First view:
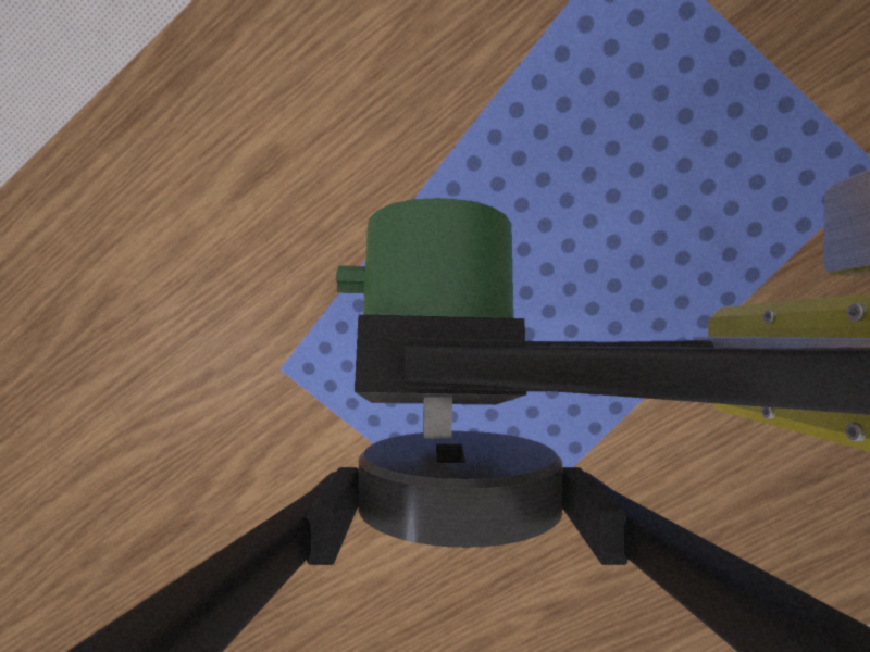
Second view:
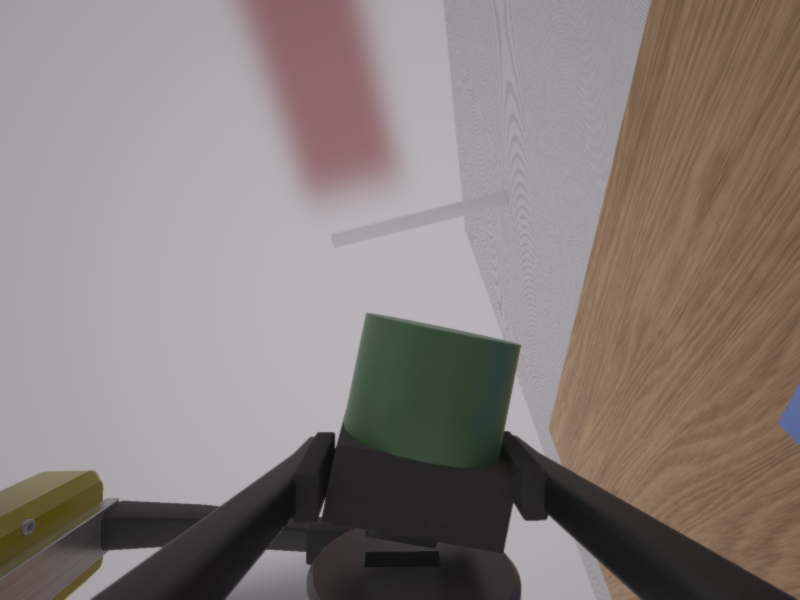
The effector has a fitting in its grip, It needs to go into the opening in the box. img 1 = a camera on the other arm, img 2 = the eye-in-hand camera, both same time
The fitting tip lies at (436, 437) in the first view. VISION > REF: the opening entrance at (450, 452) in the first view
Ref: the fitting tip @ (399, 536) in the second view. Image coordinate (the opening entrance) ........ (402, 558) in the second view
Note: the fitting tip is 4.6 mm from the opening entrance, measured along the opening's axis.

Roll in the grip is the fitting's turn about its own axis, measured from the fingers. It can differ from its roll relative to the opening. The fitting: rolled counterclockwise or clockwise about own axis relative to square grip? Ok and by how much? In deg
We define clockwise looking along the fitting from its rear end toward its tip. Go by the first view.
Counterclockwise, 2°

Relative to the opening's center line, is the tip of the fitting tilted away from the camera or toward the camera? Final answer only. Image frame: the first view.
Toward

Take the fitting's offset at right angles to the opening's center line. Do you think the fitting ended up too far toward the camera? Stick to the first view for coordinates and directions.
Yes

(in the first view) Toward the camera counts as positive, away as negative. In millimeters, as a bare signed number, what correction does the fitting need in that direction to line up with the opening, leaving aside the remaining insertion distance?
-0.9

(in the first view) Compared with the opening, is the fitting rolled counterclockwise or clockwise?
Counterclockwise

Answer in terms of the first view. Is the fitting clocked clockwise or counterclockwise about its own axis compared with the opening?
Counterclockwise
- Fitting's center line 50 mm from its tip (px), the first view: (438, 278)
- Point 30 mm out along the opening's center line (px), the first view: (449, 353)
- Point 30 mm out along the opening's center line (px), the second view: (402, 457)
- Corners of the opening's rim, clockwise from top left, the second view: (365, 551), (438, 551), (441, 566), (364, 567)
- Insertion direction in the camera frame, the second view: [0.00, 1.00, -0.03]
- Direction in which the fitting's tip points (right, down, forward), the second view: [-0.20, 0.98, -0.02]
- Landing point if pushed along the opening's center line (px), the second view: (399, 551)
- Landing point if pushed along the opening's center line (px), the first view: (436, 453)
